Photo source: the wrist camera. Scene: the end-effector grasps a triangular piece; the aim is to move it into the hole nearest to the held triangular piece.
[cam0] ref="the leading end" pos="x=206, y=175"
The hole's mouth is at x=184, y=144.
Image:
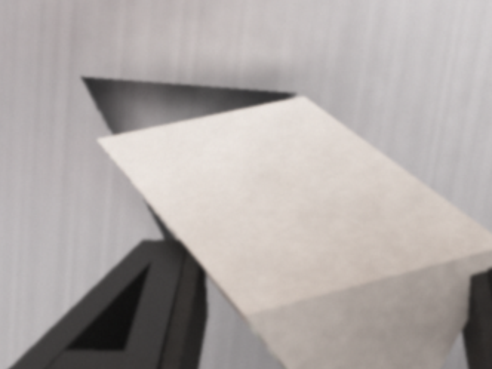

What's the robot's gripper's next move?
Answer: Swing the triangular piece's back end 17 degrees left and 7 degrees toward the camera, pivoting on its leading end. Turn it 10 degrees clockwise, as seen from its back end. Move the triangular piece 2.0 mm left and 0.9 mm toward the camera. Then slide it straight in.
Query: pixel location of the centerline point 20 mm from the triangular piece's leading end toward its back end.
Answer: x=281, y=251
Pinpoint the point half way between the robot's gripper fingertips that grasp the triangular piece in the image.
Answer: x=332, y=279
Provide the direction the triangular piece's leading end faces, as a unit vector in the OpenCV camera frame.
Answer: [-0.38, -0.39, 0.84]
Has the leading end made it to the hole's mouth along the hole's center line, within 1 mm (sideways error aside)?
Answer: No
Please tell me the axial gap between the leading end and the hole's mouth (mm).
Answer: 9.5
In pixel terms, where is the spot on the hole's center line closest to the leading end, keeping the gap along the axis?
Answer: x=188, y=171
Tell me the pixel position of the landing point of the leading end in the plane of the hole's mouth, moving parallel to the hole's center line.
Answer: x=201, y=148
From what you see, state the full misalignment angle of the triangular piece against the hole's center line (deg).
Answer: 19
